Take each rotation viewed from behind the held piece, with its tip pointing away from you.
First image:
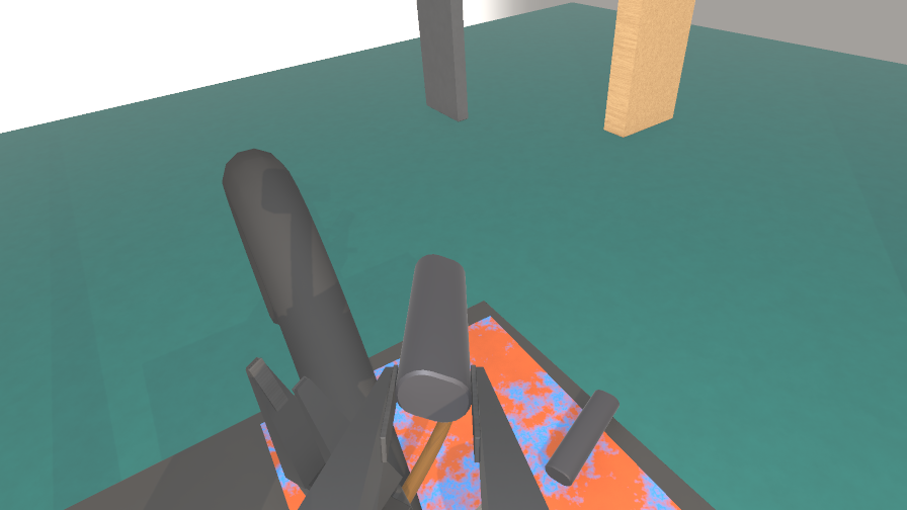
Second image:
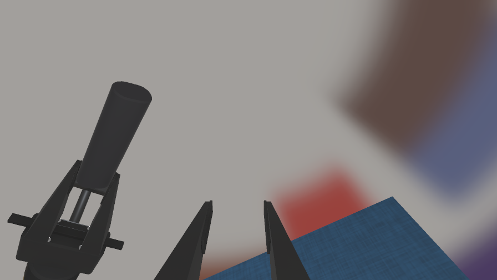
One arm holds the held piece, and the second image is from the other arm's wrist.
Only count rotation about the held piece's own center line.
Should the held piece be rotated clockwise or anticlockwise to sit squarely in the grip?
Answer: anticlockwise
